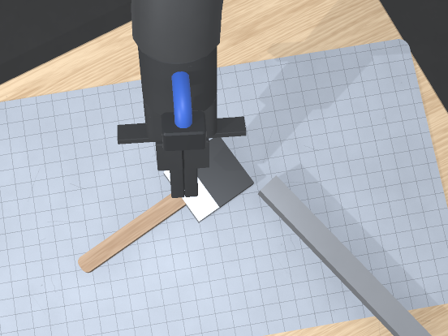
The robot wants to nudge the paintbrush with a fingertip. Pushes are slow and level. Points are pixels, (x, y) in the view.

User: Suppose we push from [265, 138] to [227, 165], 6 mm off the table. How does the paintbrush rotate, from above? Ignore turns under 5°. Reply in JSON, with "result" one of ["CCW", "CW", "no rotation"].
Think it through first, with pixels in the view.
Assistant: In the view, it goes mostly left.
The center of mass is at [181, 197].
The push's line passes through the center of mass.
Pushing left, through the center of mass, slides it with almost no turn.
Answer: {"result": "no rotation"}
